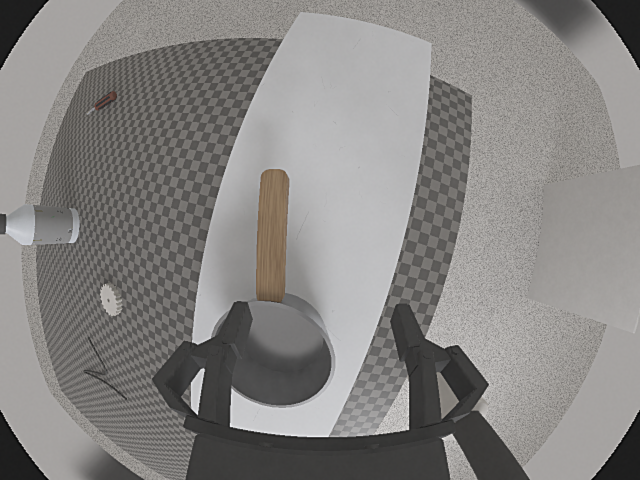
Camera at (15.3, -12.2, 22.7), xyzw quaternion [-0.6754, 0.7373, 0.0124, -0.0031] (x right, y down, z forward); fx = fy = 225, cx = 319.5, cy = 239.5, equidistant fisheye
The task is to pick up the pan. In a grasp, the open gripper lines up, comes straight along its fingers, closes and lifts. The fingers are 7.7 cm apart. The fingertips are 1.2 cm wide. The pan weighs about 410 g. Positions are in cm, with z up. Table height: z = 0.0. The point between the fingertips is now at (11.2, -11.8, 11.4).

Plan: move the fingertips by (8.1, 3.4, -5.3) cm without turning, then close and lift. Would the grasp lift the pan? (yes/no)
no

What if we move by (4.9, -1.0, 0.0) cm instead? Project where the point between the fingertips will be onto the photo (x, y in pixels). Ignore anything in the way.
(333, 218)

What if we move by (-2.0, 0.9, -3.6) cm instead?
(310, 323)
